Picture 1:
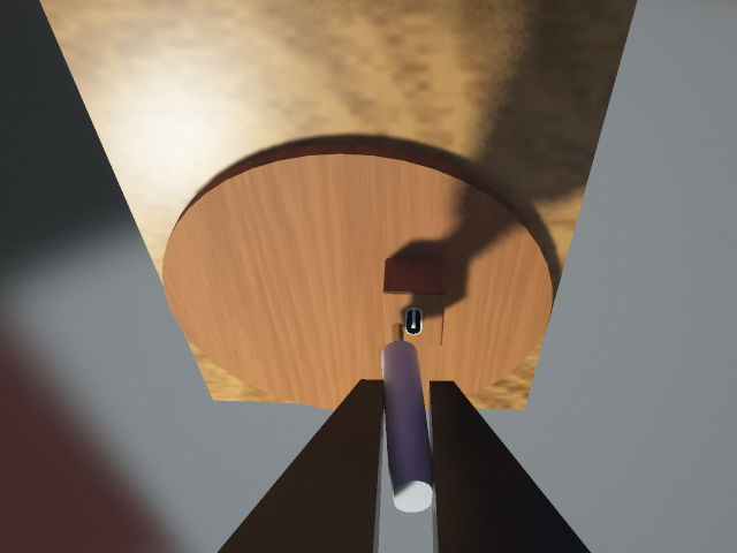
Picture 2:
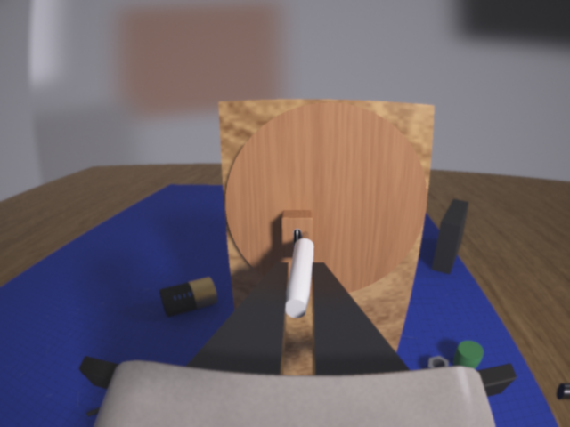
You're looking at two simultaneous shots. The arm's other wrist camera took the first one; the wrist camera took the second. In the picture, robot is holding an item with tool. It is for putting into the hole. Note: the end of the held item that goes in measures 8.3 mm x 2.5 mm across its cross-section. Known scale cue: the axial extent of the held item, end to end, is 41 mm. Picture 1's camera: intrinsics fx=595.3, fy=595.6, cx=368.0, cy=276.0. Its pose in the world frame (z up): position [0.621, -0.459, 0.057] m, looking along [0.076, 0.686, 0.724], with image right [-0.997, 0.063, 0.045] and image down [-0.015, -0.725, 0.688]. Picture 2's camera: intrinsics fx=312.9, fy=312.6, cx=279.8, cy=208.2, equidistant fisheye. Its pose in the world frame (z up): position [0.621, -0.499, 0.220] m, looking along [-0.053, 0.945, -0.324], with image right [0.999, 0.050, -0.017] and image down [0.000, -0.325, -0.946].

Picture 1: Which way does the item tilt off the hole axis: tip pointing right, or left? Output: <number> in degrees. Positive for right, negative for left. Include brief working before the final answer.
Tip at [397, 335]
30 mm back along its center line: [407, 444]
If it were straight, that would be at [392, 460]
The difference has a component of 14.9 px right
At about 5.32 px/mm, that's 14.9 / 5.32 = 2.8 mm
Its rear end leans asin(2.8 / 30) = 5° that way, so its tip points left
=> -5

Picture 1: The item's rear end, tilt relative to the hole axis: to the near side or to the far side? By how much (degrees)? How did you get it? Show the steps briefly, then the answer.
If it were straight, the item would be seen about 52° from end-on
It's seen about 42° from end-on
Its rear end leans 52 - 42 = 10° to the near side, so its tip points to the far side
=> Near side, 10°

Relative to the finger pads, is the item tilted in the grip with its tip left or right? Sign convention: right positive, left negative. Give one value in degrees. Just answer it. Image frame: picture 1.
-5

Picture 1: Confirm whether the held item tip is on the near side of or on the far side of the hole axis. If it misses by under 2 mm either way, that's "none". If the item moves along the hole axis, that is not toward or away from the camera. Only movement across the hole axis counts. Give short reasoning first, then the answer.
Picture 1: tip at [397, 335], hole at [413, 321]
Picture 2: tip at [305, 239], hole at [297, 238]
Let g be the gap along the axis, d the offset away from picture 1's camera, and s the offset to the right in picture 1
s ≈ -3.6 mm
In picture 1 it looks 3.3 mm out along the axis: 0.78 g + 0.63 d + 0.01 s = 3.3
In picture 2 it looks 0.2 mm out along the axis: 0.41 g - 0.91 d - 0.02 s = 0.2
Solving: g = 3.2 mm, d = 1.3 mm
=> none

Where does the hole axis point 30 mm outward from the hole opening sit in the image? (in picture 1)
[411, 442]

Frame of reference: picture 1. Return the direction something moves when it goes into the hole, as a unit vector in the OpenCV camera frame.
[0.06, -0.73, 0.69]

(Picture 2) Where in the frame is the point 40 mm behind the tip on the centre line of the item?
[296, 307]

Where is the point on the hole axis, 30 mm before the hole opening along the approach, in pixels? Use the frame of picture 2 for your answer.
[297, 273]

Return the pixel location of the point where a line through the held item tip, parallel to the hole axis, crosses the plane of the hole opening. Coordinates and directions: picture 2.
[305, 236]

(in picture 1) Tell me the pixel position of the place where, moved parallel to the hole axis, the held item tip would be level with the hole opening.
[397, 324]

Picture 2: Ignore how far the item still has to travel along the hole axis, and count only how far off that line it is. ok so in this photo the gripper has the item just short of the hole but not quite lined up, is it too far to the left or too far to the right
too far to the right

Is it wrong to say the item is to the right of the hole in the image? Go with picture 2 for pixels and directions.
No
